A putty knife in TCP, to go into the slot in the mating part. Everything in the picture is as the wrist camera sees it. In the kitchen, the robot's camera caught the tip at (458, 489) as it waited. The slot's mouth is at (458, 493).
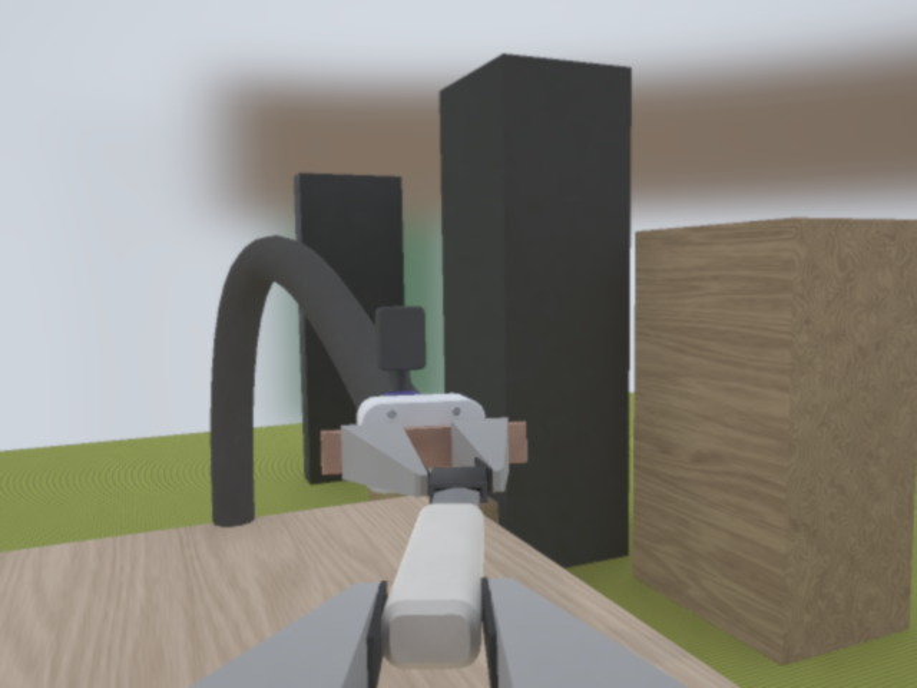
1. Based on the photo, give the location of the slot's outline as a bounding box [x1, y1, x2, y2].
[435, 489, 480, 497]
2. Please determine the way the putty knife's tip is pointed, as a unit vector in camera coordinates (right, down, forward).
[0.04, -0.02, 1.00]
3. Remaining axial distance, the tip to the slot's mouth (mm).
Unclear from nearly end-on: probably 0 to 30 mm. A look from the side would settle it.
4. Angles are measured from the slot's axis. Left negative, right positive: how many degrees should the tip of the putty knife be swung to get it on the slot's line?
-2°
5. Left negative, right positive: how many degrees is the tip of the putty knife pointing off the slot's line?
2°
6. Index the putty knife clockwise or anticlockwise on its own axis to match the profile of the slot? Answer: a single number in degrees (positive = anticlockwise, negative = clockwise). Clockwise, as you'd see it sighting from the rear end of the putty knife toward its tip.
0
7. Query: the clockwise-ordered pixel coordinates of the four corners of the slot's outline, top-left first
(435, 490), (480, 489), (480, 496), (436, 497)
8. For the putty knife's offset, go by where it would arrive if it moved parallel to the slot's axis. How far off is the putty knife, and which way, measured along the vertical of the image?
5.4 mm toward the top
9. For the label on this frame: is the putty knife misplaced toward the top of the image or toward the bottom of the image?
Top
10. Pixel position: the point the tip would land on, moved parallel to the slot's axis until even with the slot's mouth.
(458, 478)
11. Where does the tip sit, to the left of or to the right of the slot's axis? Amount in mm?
Right, 0.1 mm
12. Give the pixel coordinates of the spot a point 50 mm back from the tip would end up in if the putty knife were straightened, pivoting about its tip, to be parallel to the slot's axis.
(456, 526)
